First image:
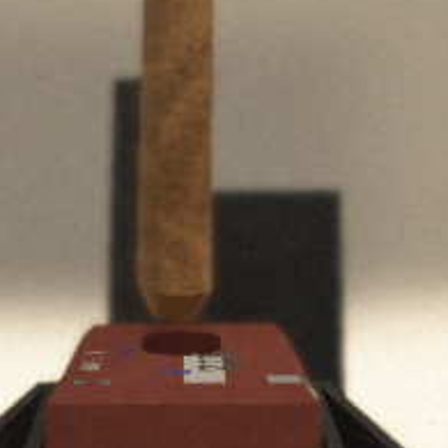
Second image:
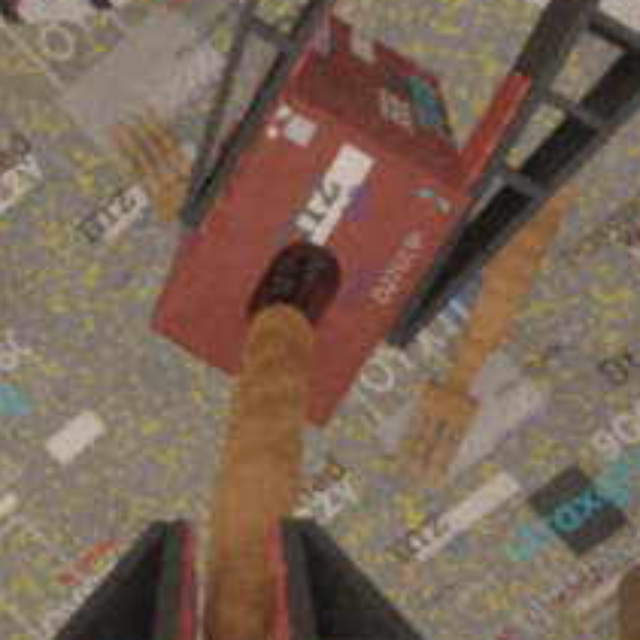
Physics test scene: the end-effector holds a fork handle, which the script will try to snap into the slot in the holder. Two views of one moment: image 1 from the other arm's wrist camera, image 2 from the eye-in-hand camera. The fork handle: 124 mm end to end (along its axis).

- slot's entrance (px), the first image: x=181, y=342
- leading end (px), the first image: x=172, y=315
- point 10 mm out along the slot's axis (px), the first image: x=181, y=264
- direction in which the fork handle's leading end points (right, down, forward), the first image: [-0.02, 0.99, -0.14]
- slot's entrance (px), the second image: x=293, y=295
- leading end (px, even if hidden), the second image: x=275, y=345
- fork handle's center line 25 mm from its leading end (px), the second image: x=265, y=424
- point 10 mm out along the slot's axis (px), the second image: x=290, y=323
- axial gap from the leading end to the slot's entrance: 2.3 mm
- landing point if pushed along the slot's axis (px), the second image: x=276, y=338
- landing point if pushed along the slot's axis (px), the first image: x=172, y=333
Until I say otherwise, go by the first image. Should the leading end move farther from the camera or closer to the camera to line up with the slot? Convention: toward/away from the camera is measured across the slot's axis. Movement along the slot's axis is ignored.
closer
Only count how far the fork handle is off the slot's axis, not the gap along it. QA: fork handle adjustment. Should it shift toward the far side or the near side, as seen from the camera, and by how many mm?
Near side, 6.9 mm
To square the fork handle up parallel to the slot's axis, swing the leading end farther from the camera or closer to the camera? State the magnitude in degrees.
1.4° closer
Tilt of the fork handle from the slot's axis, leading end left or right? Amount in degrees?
0.9° left
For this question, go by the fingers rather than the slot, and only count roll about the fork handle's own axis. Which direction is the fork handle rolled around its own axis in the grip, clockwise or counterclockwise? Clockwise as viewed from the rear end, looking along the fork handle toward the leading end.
clockwise
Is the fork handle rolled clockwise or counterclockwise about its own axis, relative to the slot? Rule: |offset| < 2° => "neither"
counterclockwise
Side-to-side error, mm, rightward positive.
-1.2 mm
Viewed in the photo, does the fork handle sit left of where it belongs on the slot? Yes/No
Yes
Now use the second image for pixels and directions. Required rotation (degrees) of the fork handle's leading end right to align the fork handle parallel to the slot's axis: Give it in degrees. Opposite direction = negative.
-0.3
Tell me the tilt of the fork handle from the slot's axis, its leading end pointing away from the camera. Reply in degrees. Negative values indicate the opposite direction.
+1.6
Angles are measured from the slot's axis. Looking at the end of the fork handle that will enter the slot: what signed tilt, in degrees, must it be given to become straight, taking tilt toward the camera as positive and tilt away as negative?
1.6°
